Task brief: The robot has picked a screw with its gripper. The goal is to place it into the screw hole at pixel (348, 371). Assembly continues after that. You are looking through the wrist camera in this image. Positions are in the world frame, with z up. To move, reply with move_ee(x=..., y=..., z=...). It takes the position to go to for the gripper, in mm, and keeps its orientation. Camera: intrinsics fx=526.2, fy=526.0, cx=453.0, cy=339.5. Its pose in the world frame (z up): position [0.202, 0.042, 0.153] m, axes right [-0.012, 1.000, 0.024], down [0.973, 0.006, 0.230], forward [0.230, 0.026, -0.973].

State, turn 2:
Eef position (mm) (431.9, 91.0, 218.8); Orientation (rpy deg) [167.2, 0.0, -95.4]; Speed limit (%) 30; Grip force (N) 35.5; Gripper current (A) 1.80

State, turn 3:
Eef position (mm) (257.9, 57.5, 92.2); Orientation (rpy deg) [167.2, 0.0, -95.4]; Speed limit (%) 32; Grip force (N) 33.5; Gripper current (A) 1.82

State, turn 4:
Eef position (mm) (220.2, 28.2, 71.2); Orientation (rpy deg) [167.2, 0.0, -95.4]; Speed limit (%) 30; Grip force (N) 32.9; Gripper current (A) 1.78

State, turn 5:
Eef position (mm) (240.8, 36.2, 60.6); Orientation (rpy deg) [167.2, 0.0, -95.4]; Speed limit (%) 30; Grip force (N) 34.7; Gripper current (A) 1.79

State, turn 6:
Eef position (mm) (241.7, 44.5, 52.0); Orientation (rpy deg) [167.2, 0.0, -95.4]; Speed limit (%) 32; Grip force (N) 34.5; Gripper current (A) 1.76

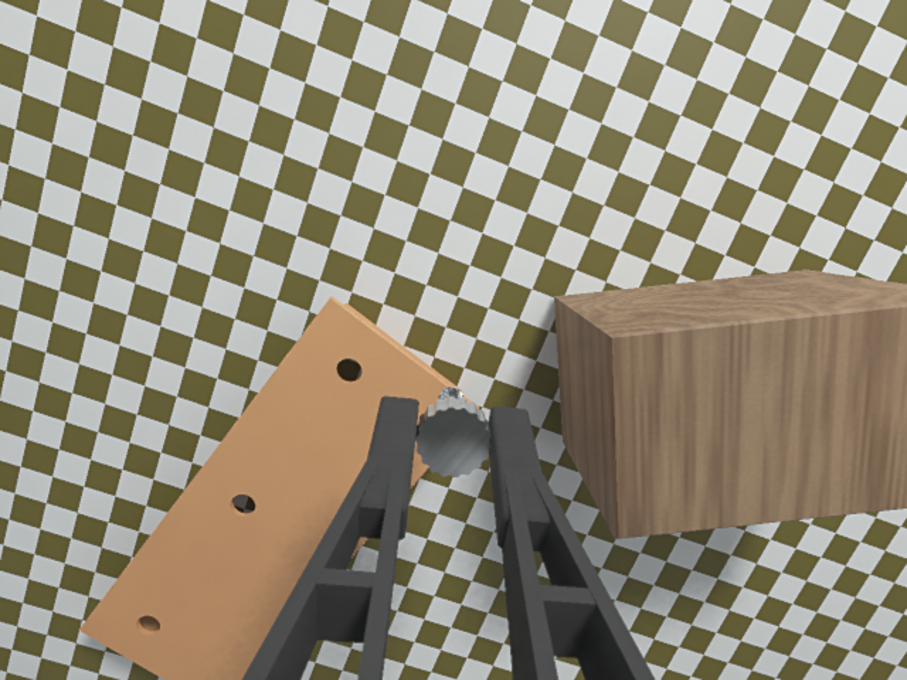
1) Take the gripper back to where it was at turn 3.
move_ee(x=257.9, y=57.5, z=92.2)
